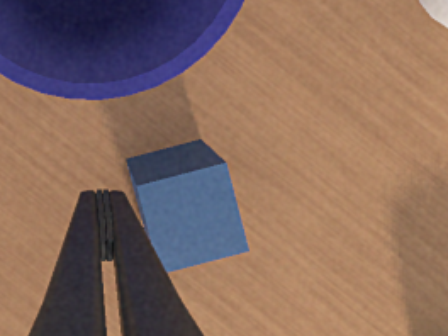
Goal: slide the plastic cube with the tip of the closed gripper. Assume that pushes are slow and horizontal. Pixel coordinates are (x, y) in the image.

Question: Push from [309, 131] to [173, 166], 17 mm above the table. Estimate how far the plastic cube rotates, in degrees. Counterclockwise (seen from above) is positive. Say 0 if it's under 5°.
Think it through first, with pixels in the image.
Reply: In the image, it goes mostly left.
The center of mass is at [182, 201].
The push's line passes above the center of mass.
Pushing left, above the center of mass, turns it counterclockwise.
Answer: 48
